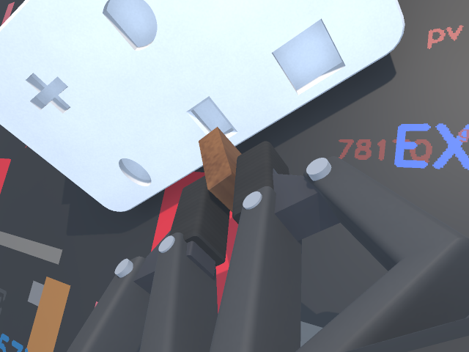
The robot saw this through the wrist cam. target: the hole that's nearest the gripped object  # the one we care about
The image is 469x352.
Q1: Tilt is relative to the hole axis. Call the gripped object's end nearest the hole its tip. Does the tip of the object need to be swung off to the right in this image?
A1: Yes.

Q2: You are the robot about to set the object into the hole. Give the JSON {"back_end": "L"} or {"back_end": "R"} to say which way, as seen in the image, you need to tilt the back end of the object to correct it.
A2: {"back_end": "L"}

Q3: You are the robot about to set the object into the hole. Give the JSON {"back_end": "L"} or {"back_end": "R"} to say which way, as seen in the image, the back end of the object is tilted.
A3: {"back_end": "R"}

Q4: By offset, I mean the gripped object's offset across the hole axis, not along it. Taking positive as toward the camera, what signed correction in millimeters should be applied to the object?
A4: -1.5 mm

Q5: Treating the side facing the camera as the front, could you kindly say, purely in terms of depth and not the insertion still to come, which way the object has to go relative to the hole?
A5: Toward the back

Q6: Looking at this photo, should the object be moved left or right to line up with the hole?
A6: It should be moved left.

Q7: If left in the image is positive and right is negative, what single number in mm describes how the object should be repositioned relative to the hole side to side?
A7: +4.1 mm

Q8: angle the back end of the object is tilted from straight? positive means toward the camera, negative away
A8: +3°

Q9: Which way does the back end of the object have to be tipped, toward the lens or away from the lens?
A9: Away from the lens

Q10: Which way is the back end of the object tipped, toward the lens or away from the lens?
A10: Toward the lens
